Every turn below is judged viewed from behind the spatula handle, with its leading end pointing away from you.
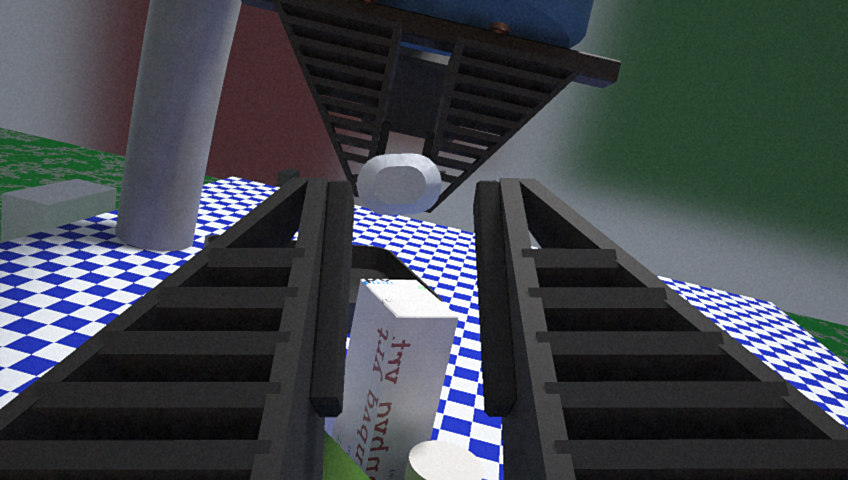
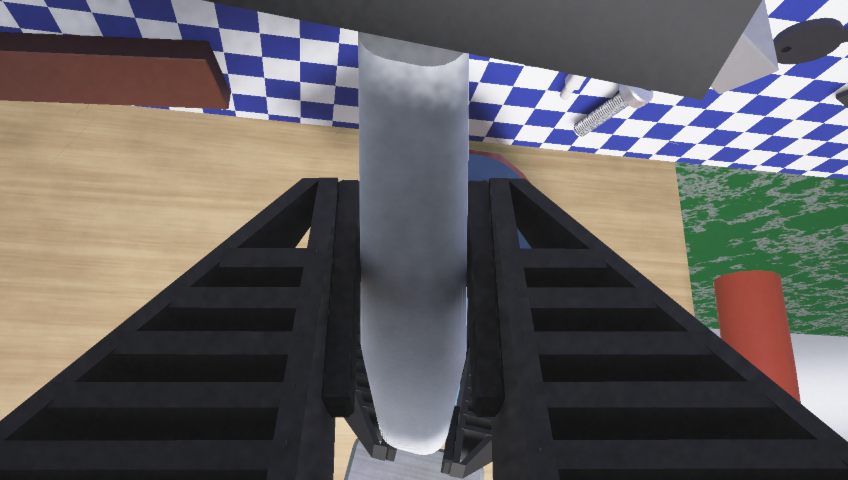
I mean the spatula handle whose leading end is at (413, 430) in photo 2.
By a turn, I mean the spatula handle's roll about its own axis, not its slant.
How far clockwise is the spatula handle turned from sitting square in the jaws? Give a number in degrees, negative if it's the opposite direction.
15

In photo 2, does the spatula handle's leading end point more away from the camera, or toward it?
Away

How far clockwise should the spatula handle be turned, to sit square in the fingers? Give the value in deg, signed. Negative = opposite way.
-15
